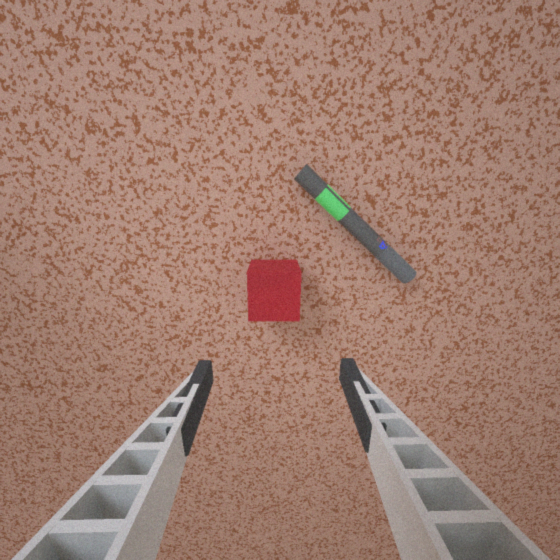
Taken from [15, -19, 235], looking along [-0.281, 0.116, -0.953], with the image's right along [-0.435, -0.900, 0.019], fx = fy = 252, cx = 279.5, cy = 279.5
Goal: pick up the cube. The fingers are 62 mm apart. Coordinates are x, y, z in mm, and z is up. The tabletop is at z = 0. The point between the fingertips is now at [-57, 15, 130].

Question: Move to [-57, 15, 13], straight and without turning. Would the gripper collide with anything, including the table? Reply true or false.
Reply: false
